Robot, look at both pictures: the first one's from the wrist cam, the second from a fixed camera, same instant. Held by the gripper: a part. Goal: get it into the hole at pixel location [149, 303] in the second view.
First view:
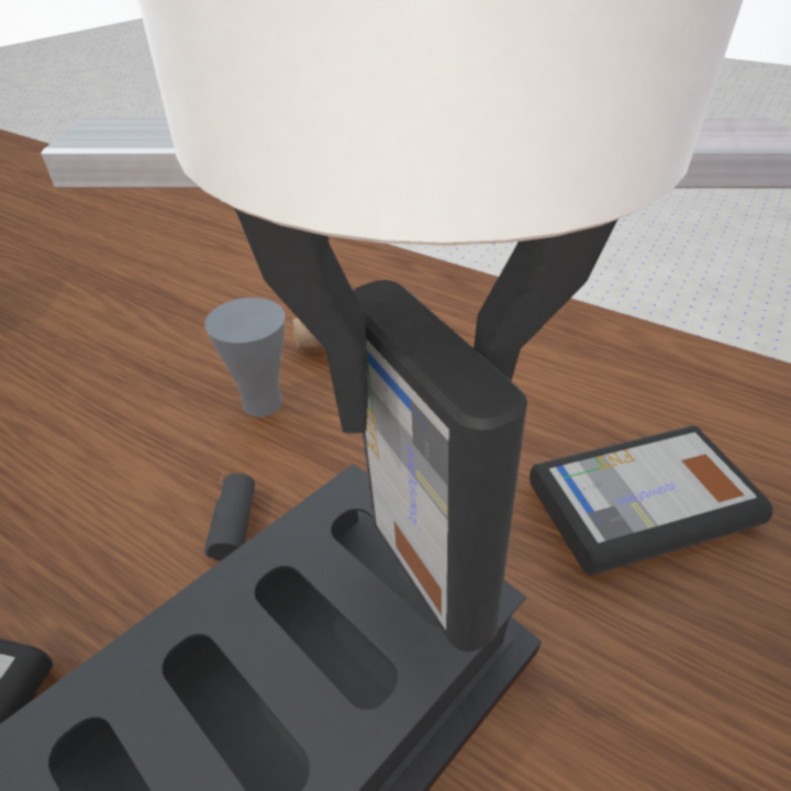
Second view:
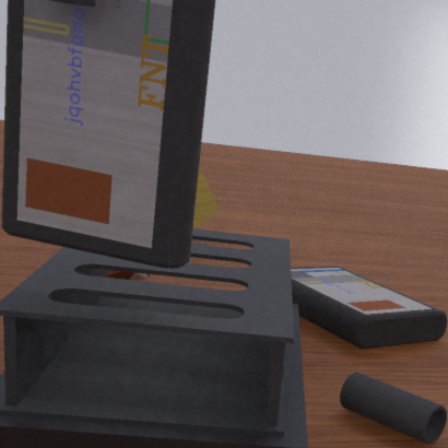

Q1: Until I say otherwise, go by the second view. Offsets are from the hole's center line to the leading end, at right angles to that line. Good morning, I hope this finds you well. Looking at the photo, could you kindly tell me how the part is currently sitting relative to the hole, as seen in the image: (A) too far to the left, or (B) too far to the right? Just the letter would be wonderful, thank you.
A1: A

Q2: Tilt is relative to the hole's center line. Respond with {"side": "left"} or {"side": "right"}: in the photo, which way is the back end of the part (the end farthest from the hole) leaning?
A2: {"side": "right"}
